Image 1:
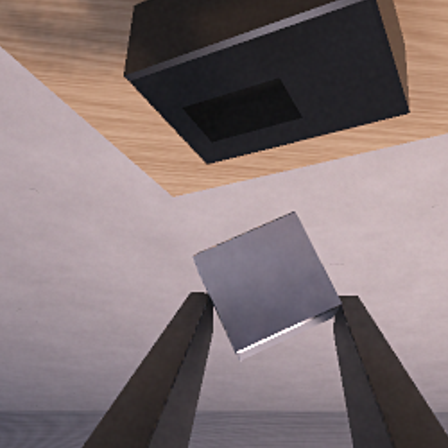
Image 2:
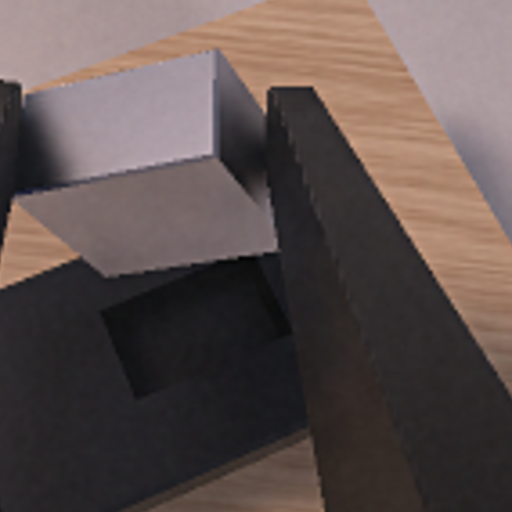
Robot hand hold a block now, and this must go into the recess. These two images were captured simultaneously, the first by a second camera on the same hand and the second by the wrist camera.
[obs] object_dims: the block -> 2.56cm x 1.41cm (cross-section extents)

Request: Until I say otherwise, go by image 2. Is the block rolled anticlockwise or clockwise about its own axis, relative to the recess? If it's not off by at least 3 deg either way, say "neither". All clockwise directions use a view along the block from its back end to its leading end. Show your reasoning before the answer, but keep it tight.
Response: Across its leading end, its midline runs from [113, 228] to [289, 198]
Matched to the recess, that would run from [118, 262] to [280, 164]
So it's rolled about 24° clockwise
Answer: clockwise

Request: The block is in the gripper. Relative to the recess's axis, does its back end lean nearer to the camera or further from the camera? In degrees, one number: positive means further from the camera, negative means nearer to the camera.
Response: +2

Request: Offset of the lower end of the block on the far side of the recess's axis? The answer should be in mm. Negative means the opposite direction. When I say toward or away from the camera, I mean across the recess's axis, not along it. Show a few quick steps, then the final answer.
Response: Image 2: leading end at [198, 214], recess at [195, 322]
Image 1: leading end at [244, 242], recess at [242, 112]
Let g be the gap along the axis, d the offset away from image 2's camera, and s the offset to the right in image 2
s ≈ -2.7 mm
In image 2 it looks 13.4 mm out along the axis: 0.25 g + 0.97 d + 0.03 s = 13.4
In image 1 it looks 29.2 mm out along the axis: 0.77 g + 0.63 d - 0.07 s = 29.2
Solving: g = 33.3 mm, d = 5.3 mm
Answer: +5.3

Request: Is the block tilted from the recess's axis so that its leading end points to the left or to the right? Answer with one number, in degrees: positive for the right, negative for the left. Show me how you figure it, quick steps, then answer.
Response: Leading end at [198, 214]
20 mm back along its center line: [129, 141]
If it were straight, that would be at [208, 155]
The difference has a component of 81.3 px to the left
At about 8.74 px/mm, that's 81.3 / 8.74 = 9.3 mm
Its back end leans asin(9.3 / 20) = 28° that way, so its leading end points to the right
Answer: +28

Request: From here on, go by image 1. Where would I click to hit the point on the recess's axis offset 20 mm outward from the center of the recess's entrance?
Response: [239, 181]

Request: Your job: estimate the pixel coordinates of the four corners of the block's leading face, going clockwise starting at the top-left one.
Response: [193, 254], [292, 211], [289, 231], [199, 271]

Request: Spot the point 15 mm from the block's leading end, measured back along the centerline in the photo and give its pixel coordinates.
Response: [271, 298]

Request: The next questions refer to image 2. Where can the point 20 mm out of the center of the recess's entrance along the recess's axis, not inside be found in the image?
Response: [204, 286]

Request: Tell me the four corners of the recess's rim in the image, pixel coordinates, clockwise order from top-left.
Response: [99, 310], [251, 247], [293, 333], [136, 400]

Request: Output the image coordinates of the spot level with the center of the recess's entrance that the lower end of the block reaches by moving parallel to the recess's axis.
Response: [185, 284]

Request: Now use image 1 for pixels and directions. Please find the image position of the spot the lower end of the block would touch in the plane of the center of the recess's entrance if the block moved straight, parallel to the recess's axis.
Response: [249, 128]

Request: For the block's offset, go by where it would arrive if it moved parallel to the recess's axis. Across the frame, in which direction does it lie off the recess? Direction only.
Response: right

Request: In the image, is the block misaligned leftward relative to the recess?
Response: No
